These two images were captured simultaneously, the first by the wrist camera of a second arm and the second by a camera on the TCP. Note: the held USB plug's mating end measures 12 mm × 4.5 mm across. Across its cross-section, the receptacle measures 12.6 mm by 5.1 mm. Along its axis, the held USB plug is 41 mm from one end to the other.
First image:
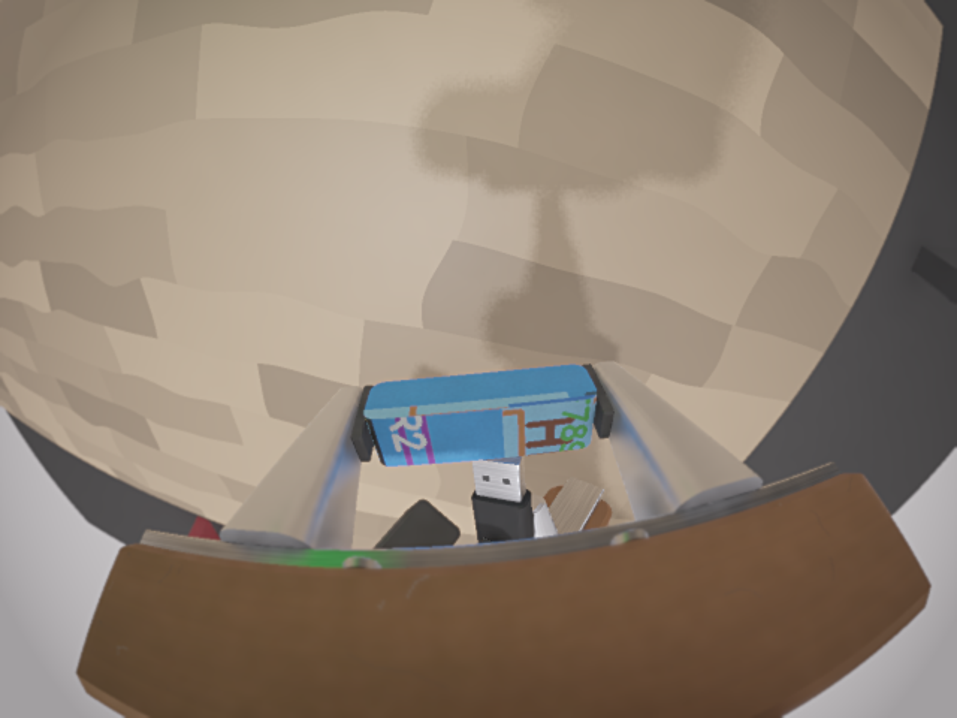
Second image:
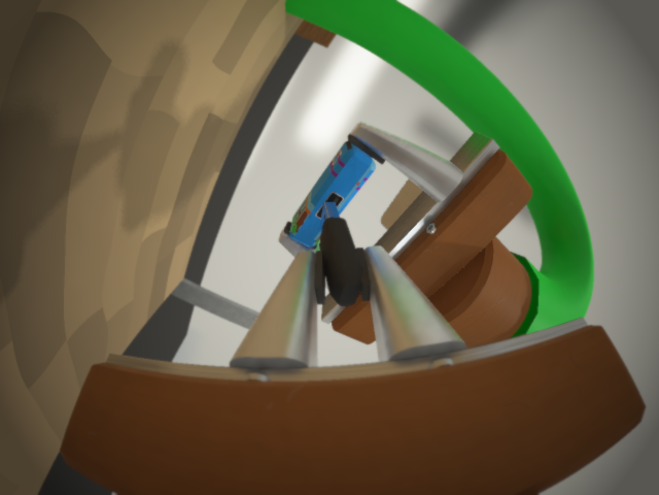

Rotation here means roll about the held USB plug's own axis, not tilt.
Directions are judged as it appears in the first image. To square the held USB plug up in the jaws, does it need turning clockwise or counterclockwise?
clockwise
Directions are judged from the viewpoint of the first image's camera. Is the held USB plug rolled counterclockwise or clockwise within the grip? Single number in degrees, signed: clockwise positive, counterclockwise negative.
-15
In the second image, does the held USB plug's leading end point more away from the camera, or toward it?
away
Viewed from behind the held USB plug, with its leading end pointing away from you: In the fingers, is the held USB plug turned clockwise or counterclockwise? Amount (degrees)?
clockwise, 15°
